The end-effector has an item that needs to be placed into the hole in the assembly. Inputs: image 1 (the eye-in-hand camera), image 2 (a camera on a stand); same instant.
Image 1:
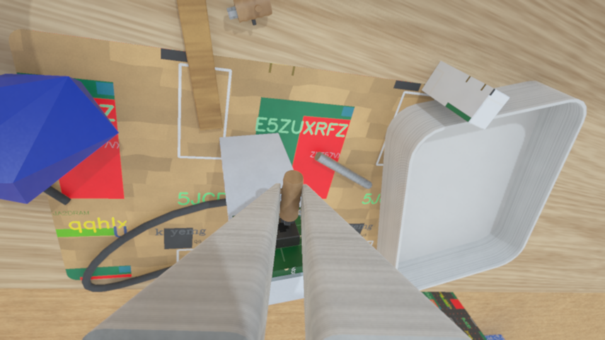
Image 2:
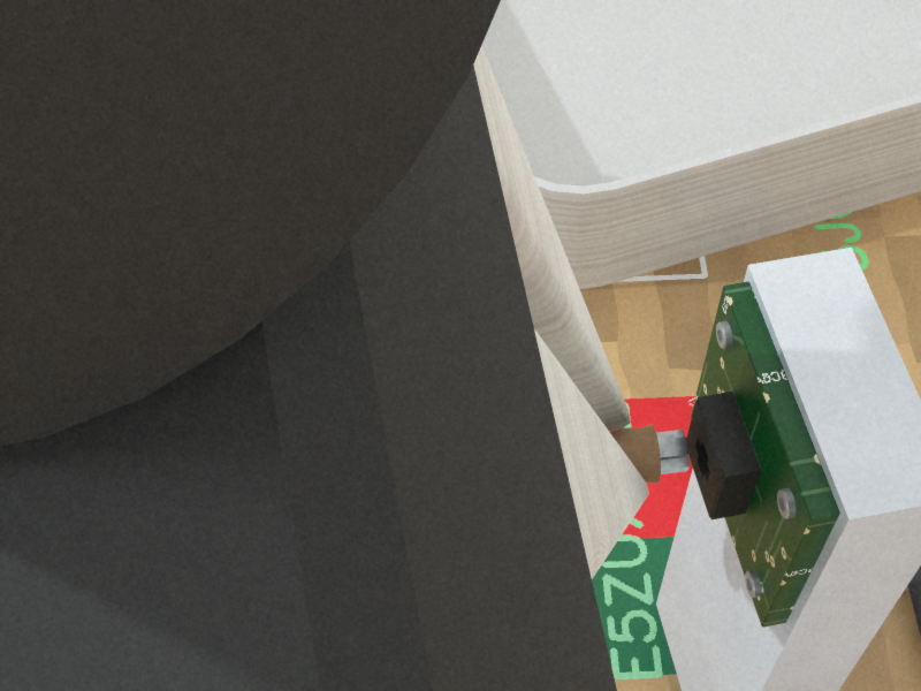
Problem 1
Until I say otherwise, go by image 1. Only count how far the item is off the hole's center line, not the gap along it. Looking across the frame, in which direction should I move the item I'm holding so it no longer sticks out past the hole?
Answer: To the left.

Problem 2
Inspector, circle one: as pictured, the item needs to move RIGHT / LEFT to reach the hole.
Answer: Left

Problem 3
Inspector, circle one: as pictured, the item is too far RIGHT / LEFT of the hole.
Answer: Right

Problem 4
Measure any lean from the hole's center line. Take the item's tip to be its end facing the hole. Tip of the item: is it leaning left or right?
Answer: Left.

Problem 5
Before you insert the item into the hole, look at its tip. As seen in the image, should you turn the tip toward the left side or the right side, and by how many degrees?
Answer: The right side, 5 degrees

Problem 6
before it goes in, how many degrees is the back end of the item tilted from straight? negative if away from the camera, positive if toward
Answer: -4°

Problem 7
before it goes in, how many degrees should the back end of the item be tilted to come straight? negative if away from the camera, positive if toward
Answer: +4°

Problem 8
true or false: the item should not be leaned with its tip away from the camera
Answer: false

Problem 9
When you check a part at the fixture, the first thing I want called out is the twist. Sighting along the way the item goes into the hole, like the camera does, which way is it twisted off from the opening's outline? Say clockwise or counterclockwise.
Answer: clockwise

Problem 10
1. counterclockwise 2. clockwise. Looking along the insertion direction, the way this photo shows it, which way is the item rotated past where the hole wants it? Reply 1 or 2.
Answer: 2

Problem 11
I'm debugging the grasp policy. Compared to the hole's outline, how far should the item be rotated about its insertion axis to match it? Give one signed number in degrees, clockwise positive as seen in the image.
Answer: -14°

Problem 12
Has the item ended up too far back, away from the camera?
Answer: Yes

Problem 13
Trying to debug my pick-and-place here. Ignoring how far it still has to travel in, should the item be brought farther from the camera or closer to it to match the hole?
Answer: Closer

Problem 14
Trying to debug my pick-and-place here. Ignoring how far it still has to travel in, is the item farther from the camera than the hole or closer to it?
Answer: Farther
